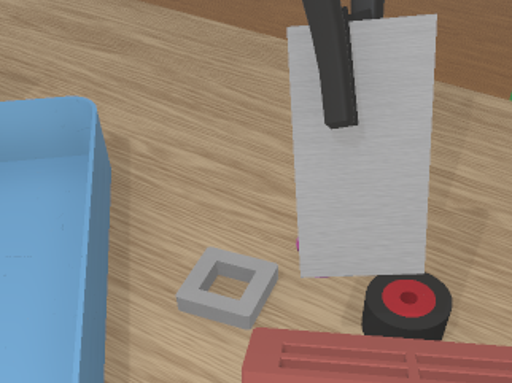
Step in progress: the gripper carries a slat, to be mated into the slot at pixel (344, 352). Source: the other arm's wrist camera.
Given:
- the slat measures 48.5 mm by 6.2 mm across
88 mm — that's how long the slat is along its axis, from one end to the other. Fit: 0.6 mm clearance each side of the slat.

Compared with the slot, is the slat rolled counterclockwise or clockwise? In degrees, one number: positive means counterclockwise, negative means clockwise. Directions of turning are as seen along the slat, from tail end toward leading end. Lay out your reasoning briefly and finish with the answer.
Across its leading end, its midline runs from (301, 275) to (423, 271)
Matched to the slot, that would run from (301, 275) to (423, 271)
So it's rolled about 0°
Answer: 0
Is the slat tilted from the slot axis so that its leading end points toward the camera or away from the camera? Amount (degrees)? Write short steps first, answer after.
If it were straight, the slat would be seen about 69° from end-on
It's seen about 69° from end-on
Its tail end leans 69 - 69 = 0°
Answer: 0°
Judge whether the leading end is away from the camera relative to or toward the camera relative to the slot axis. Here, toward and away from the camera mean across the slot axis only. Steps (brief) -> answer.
Leading end at (361, 273), slot at (344, 352)
Gap along the axis ≈ 29.3 mm
Pushed straight in, it lands at (354, 337)
Its miss has a component of 15.4 px away from the camera
Scale that way ≈ 1.12 px/mm
Offset = 15.4 / 1.12 = 13.7 mm
Answer: away
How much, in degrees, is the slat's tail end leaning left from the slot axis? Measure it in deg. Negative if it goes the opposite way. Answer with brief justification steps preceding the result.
Leading end at (361, 273)
50 mm back along its center line: (361, 142)
If it were straight, that would be at (376, 142)
The difference has a component of 15.3 px left
At about 2.8 px/mm, that's 15.3 / 2.8 = 5.5 mm
Its tail end leans asin(5.5 / 50) = 6° that way, so its leading end points right
Answer: +6
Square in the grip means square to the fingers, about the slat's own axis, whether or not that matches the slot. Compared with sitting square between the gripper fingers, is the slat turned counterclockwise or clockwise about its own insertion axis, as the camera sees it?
Counterclockwise
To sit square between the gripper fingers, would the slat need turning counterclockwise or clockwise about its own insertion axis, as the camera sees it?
Clockwise
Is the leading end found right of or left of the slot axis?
right
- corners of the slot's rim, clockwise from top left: (284, 343), (405, 352), (406, 361), (282, 351)
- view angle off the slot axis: 61°
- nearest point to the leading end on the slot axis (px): (351, 285)
